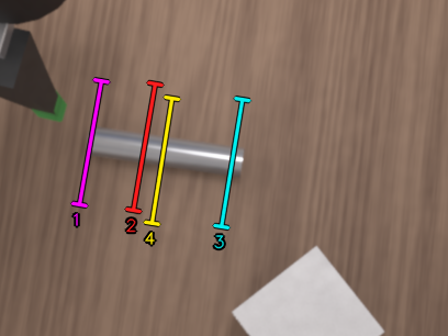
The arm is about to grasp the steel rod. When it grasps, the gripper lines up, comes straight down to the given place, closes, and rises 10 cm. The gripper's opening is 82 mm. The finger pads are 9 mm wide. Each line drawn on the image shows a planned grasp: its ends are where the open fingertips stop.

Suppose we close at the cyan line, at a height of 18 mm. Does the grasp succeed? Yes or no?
No
